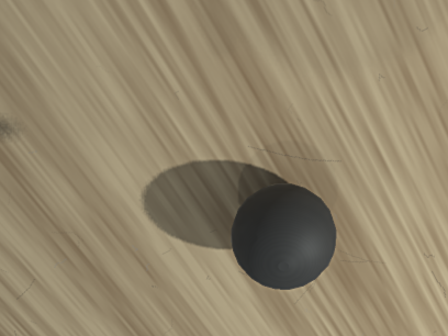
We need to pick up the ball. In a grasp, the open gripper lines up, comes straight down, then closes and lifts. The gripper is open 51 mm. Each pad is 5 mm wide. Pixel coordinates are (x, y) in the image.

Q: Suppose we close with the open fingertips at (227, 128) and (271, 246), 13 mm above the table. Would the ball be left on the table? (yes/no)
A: yes
